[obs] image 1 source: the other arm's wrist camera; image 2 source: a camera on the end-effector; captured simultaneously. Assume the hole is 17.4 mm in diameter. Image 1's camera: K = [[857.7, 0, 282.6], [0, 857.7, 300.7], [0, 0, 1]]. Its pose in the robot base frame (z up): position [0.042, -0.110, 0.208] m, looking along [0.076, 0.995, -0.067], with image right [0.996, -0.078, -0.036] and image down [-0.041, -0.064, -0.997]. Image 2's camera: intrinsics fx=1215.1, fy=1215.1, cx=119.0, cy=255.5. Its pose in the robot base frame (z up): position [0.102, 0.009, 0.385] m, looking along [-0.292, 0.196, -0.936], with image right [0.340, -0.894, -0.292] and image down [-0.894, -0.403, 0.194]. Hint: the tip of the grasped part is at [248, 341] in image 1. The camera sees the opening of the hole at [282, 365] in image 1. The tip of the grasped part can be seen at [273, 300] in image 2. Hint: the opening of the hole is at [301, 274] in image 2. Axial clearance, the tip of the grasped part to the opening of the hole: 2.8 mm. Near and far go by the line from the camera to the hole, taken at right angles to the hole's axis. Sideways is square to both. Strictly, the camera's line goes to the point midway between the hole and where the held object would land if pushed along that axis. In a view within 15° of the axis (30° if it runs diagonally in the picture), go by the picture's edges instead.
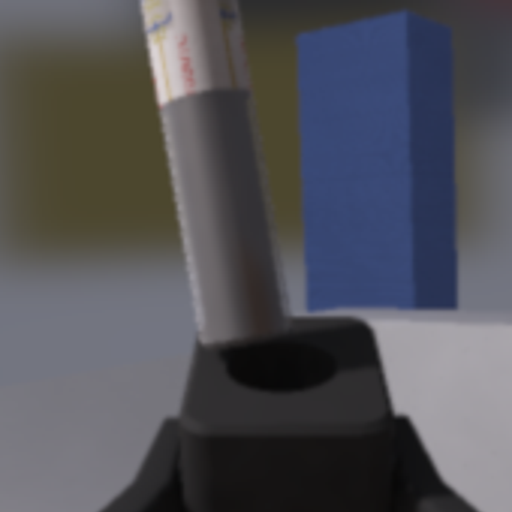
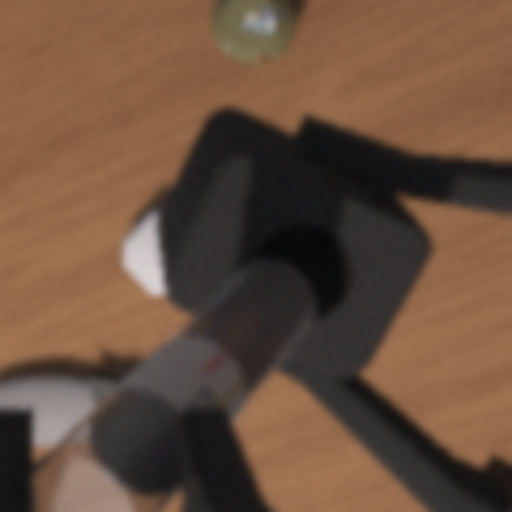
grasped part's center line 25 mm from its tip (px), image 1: [220, 182]
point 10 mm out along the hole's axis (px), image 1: [281, 305]
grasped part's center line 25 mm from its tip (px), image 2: [224, 353]
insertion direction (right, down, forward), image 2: [-0.01, -0.31, 0.95]
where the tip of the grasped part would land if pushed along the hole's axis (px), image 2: [271, 294]
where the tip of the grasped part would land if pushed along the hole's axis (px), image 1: [249, 357]

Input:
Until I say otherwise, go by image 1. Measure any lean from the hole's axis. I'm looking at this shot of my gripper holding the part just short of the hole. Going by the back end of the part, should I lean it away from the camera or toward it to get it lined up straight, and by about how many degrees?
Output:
Toward the camera, 22.3°

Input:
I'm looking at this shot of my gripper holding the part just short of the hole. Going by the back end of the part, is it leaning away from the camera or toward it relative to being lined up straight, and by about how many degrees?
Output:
Away from the camera, 22.3°

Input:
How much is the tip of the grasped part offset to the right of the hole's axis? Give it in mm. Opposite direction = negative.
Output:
-5

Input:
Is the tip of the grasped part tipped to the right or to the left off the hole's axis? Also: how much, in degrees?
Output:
8.8° right

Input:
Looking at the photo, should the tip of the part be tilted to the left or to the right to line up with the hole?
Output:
To the left.

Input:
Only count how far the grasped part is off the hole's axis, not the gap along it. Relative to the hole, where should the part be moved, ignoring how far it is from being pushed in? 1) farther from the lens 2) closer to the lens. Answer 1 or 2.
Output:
2

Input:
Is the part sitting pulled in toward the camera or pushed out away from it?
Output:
Pushed out away from the camera, 3 mm.
